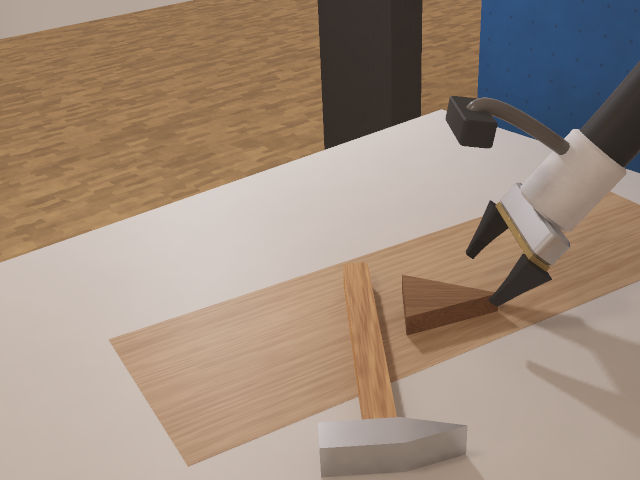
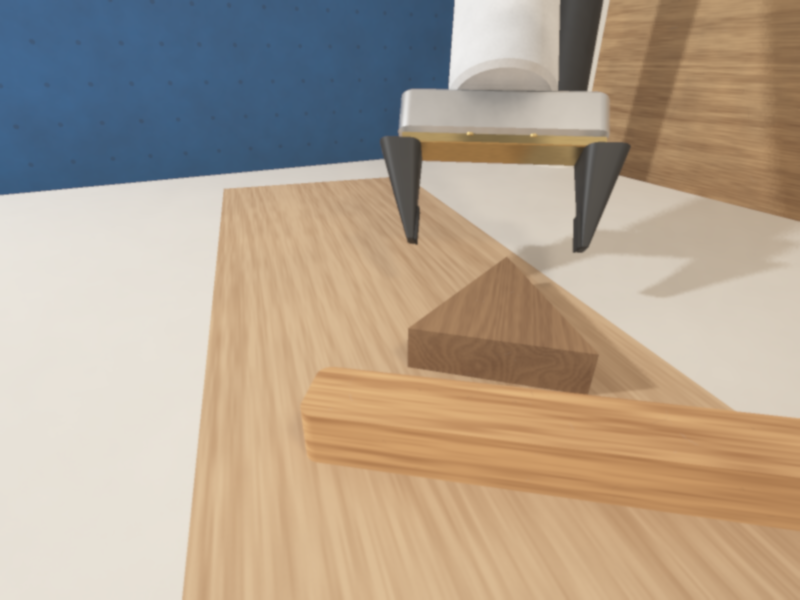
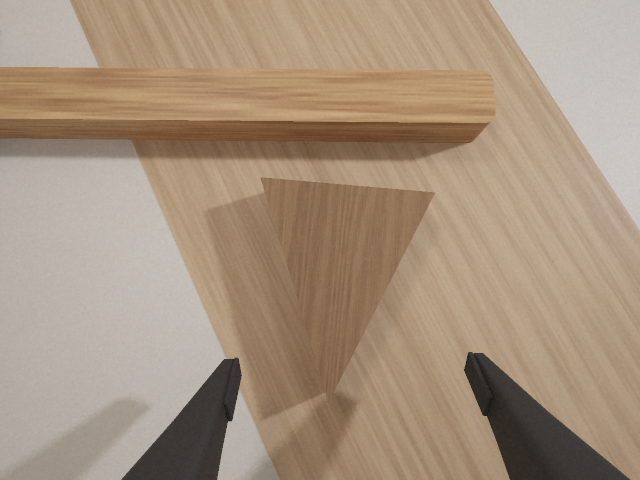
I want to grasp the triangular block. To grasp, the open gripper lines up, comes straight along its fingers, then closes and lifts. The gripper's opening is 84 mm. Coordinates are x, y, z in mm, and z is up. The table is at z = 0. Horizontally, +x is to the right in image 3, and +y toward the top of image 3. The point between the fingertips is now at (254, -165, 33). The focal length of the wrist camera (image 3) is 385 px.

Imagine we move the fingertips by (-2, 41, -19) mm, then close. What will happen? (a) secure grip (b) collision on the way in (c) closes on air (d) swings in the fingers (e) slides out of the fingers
a

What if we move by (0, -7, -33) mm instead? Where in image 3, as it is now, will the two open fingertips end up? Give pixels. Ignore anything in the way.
(255, 371) and (440, 367)

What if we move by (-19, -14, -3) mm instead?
(189, 402) and (412, 397)

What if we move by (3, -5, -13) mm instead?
(255, 373) and (462, 369)
